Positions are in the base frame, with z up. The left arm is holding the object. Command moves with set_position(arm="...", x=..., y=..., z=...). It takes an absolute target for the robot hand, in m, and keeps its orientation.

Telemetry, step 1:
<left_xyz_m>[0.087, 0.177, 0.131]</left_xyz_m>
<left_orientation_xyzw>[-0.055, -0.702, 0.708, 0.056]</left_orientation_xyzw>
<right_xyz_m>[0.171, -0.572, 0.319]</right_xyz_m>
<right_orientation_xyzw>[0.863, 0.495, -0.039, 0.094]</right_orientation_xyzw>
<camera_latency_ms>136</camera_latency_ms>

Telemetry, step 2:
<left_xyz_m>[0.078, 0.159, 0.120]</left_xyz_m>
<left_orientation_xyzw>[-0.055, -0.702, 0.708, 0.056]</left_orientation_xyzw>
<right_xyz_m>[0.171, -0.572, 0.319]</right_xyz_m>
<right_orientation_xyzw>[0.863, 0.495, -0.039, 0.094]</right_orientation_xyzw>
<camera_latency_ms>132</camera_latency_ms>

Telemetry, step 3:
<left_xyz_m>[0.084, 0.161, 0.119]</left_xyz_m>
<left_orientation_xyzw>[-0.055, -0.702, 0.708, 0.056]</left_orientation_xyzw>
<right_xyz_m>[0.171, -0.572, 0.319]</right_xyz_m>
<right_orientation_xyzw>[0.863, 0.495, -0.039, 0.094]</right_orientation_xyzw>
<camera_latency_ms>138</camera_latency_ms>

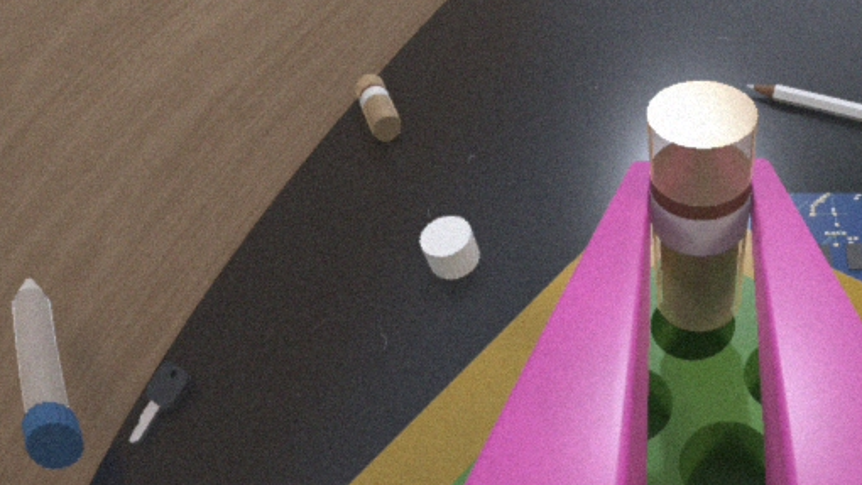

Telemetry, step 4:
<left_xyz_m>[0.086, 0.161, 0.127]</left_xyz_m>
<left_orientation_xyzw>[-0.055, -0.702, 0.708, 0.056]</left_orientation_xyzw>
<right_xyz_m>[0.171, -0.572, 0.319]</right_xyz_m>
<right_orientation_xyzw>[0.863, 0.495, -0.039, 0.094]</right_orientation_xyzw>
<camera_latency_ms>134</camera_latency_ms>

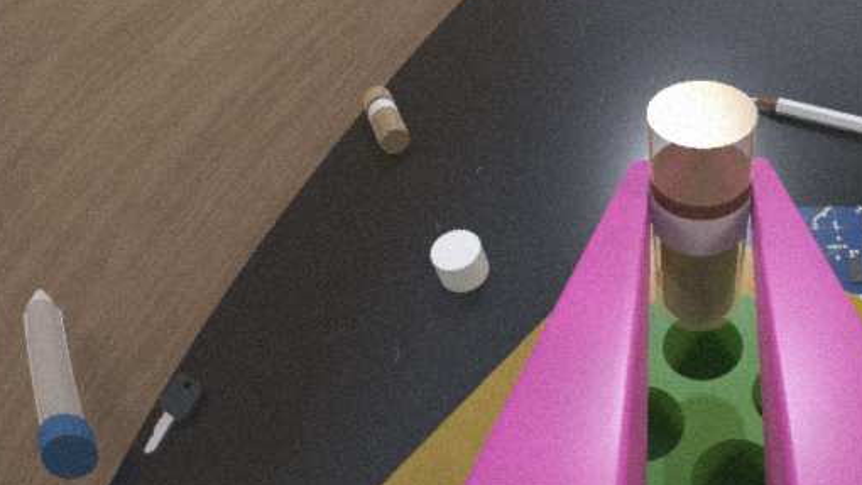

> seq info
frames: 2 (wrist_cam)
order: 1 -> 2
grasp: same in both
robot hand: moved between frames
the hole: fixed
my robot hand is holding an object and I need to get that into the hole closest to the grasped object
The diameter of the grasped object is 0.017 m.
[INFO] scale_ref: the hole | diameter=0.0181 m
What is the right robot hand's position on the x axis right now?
0.171 m
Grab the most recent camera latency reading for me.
134 ms
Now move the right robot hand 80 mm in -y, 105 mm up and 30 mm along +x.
set_position(arm="right", x=0.201, y=-0.652, z=0.424)
